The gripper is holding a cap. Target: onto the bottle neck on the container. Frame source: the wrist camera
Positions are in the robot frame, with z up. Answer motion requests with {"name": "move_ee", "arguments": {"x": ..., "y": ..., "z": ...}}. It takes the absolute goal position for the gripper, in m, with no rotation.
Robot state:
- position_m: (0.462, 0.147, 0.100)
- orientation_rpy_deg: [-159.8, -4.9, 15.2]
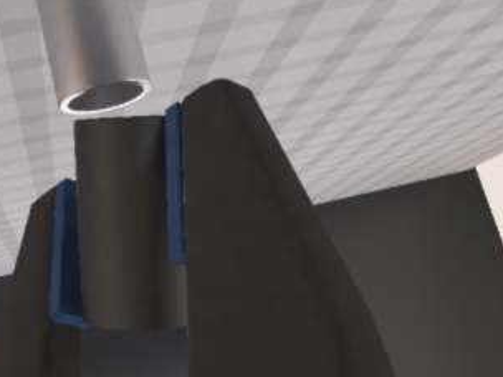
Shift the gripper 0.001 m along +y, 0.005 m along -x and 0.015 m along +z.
{"name": "move_ee", "arguments": {"x": 0.457, "y": 0.148, "z": 0.115}}
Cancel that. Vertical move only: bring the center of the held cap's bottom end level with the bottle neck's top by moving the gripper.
{"name": "move_ee", "arguments": {"x": 0.462, "y": 0.147, "z": 0.096}}
